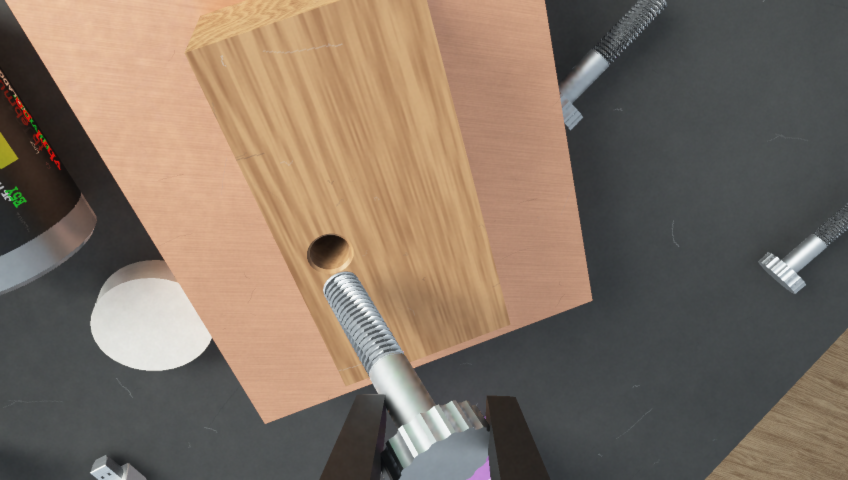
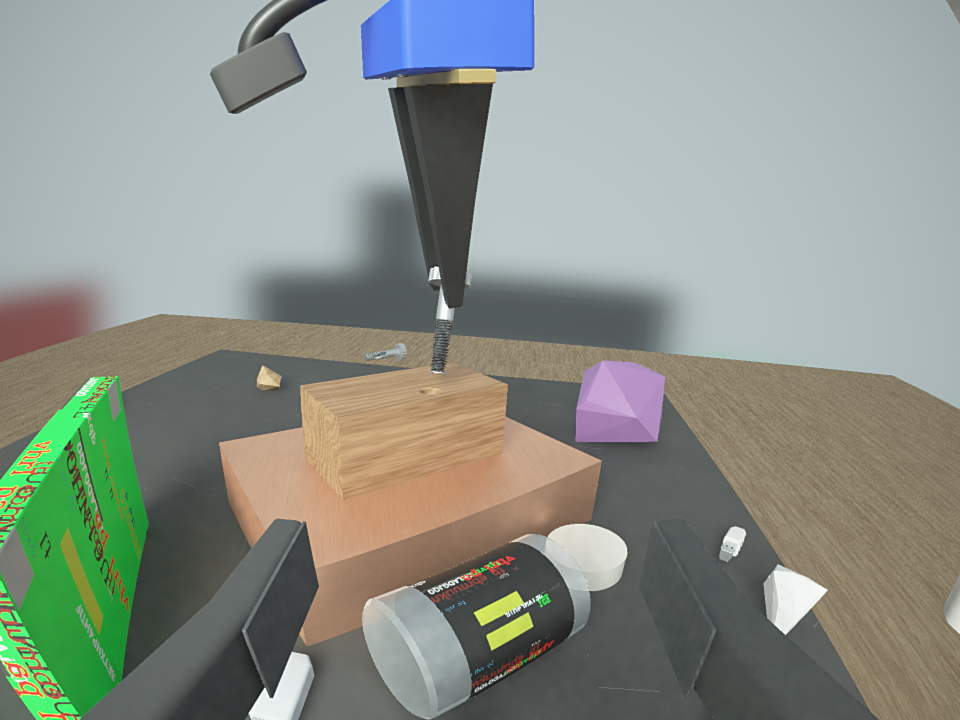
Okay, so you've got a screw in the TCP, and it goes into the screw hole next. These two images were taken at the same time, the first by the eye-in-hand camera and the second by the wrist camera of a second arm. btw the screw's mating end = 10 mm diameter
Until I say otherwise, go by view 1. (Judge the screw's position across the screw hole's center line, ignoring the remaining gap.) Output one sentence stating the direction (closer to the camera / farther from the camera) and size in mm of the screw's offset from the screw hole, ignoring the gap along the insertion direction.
The screw is 3.9 mm farther from the camera.

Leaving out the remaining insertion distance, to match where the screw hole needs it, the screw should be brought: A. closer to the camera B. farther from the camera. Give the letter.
A

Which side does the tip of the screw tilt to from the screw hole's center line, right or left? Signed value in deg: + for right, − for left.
-14

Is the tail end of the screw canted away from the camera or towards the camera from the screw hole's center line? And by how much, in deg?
away, 13 degrees

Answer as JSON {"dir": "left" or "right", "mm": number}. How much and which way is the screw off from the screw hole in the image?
{"dir": "right", "mm": 0.9}

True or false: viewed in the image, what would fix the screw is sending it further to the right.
False

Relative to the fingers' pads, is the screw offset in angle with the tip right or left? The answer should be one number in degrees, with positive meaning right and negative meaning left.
-29
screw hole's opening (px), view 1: (330, 254)
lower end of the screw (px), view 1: (340, 284)
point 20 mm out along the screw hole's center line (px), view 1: (338, 295)
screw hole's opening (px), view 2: (431, 391)
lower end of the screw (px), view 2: (437, 373)
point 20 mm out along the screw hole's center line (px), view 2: (432, 356)
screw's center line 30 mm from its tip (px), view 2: (444, 319)
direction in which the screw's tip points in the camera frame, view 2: [-0.13, 0.99, -0.07]
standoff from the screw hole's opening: 9.8 mm
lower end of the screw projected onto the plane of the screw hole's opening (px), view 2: (436, 390)
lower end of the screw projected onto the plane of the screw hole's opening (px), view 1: (336, 265)
